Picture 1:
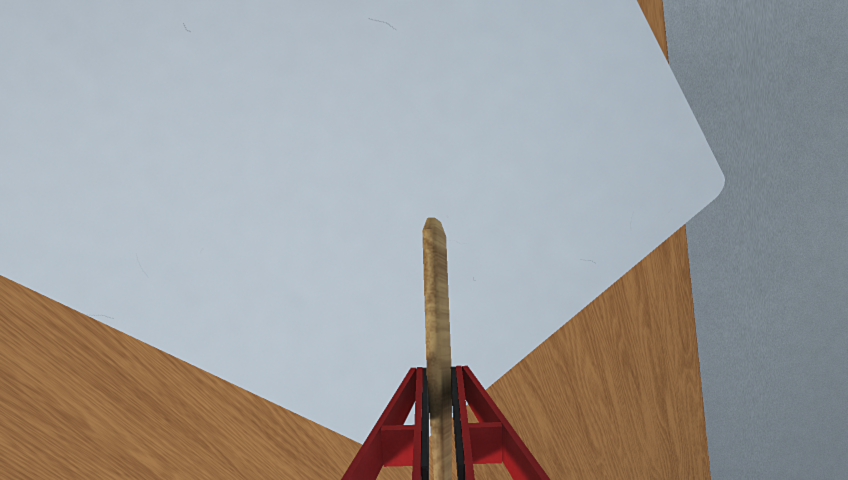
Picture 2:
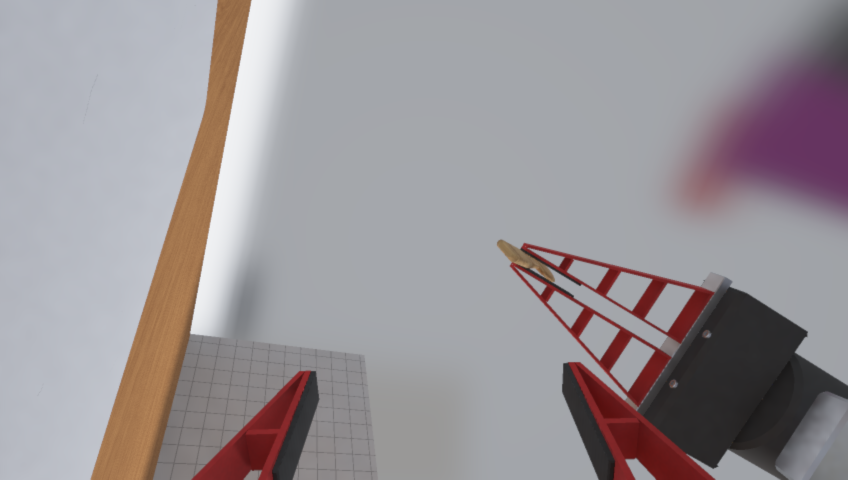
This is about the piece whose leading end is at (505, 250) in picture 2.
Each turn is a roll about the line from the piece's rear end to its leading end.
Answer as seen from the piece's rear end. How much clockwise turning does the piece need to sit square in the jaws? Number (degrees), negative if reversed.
16
